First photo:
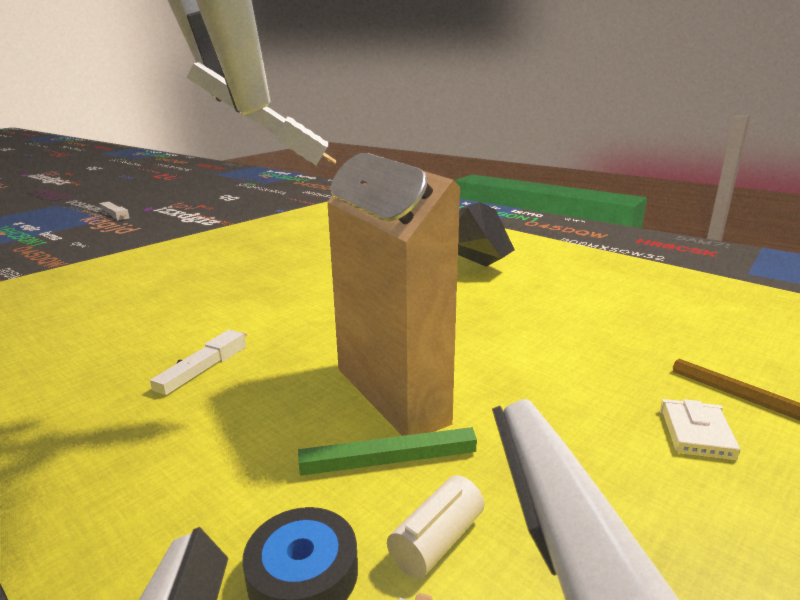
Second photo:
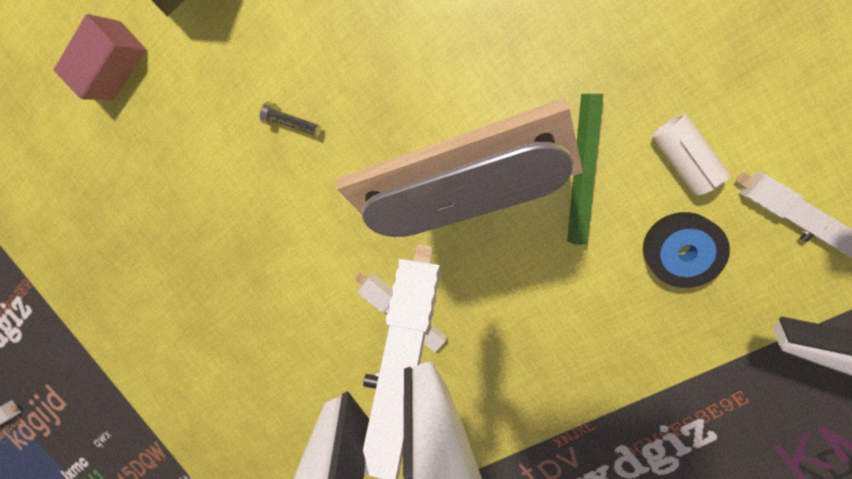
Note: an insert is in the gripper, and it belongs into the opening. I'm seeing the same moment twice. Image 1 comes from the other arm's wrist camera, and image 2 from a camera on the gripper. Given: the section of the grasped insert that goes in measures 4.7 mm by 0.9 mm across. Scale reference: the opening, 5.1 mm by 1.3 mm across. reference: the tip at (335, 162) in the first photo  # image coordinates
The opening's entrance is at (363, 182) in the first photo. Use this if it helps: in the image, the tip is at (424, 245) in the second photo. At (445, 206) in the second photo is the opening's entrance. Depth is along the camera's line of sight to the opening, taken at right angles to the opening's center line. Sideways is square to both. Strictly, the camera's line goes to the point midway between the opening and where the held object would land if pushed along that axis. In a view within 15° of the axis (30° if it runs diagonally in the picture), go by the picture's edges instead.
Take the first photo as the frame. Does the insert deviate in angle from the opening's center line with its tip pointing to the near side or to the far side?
near side
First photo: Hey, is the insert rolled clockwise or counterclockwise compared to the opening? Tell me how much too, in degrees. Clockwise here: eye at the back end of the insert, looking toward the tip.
clockwise, 18 degrees
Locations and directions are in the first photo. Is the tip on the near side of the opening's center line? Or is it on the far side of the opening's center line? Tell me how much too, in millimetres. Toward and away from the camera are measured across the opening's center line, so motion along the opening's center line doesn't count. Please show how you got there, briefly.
The first photo: tip at (335, 162), opening at (363, 182)
The second photo: tip at (424, 245), opening at (445, 206)
Let g be the gap along the axis, d the offset away from the first photo's camera, and s the offset downward in the first photo
s ≈ 1.7 mm
In the first photo it looks 12.6 mm out along the axis: 0.89 g + 0.46 d = 12.6
In the second photo it looks -6.9 mm across the axis (right is positive): -0.99 d + 0.11 s = -6.9
Solving: g = 10.5 mm, d = 7.2 mm
=> far side, 7.2 mm
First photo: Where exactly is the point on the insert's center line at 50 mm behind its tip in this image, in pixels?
(213, 83)
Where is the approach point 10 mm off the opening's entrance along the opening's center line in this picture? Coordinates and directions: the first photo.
(345, 165)
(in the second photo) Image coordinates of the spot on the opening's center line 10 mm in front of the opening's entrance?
(449, 236)
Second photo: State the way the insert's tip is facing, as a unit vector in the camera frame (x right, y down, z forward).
[0.19, -0.93, 0.30]
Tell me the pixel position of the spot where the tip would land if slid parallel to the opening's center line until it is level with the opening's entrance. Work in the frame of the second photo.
(422, 214)
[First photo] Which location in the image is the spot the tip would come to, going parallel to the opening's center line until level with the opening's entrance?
(354, 180)
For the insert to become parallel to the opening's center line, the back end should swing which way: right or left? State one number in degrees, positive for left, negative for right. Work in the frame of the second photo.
-16
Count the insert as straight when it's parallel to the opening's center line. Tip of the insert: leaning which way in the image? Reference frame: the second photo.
Right
